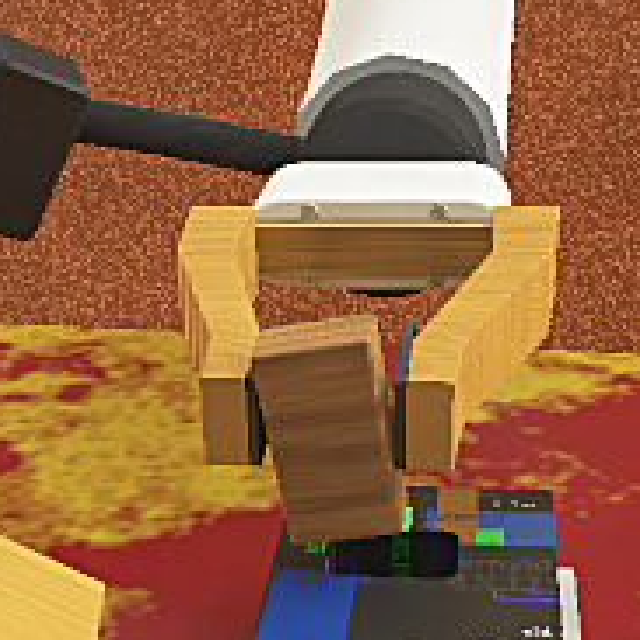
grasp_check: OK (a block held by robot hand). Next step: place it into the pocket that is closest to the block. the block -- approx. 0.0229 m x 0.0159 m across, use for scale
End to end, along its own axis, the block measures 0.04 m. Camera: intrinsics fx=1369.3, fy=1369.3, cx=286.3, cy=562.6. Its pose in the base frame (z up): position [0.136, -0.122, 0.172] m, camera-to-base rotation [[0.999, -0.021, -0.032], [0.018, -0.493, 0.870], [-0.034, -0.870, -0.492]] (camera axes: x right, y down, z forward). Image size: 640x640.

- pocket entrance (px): (392, 552)
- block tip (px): (350, 522)
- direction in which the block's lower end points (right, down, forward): [0.20, 0.86, 0.47]
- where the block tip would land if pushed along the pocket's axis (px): (350, 549)
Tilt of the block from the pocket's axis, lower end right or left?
right
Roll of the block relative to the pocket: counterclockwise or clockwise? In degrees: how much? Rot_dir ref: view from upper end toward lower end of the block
0.0°
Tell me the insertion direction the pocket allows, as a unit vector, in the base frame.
[0.00, 0.00, -1.00]
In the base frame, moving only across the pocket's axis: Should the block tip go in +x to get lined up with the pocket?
yes
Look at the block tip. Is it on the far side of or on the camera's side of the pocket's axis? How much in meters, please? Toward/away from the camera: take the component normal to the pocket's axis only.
0.0012 m to the far side
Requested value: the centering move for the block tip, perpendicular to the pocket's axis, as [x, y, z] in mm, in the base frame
[8.3, -1.5, 0.0]
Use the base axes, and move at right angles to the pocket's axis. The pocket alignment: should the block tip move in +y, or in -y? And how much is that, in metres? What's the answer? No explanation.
0.0015 m -y
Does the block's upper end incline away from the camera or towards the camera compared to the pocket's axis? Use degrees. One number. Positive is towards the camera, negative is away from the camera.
-0.7
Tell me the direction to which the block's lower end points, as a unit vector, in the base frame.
[0.16, -0.02, -0.99]
